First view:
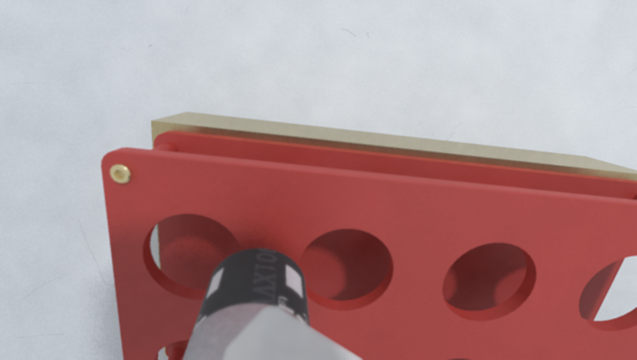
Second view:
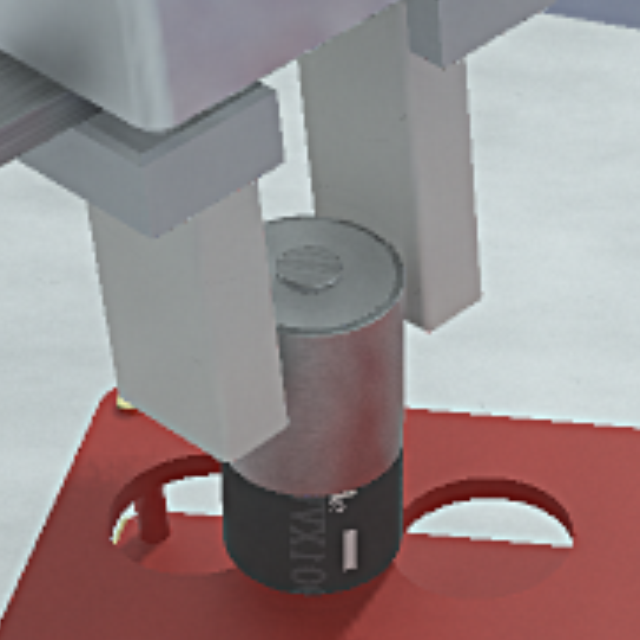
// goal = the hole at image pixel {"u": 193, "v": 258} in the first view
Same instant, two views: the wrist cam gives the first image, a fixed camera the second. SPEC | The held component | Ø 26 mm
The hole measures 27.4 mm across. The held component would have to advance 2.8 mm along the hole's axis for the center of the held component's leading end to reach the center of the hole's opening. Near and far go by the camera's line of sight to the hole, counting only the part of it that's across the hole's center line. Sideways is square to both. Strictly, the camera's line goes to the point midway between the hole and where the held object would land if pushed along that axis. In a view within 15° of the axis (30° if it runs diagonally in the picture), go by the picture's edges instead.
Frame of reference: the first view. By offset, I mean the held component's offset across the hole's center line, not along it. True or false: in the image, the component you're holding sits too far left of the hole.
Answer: False
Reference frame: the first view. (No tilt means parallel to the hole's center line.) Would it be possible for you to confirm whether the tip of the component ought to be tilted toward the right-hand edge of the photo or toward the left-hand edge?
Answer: It ought to be tilted toward the right-hand edge.
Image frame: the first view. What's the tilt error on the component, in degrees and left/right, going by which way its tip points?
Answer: 5° left
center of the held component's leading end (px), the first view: [258, 287]
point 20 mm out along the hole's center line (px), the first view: [158, 311]
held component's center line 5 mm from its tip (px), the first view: [257, 300]
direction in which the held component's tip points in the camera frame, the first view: [-0.11, -0.35, 0.93]
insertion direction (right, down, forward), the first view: [-0.02, -0.31, 0.95]
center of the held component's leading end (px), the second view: [313, 534]
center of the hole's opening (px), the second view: [201, 512]
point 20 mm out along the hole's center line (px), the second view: [184, 409]
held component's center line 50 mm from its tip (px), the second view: [309, 272]
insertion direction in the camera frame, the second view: [-0.06, 0.74, 0.67]
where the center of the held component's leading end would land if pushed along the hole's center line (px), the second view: [315, 548]
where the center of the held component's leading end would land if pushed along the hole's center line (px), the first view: [260, 281]
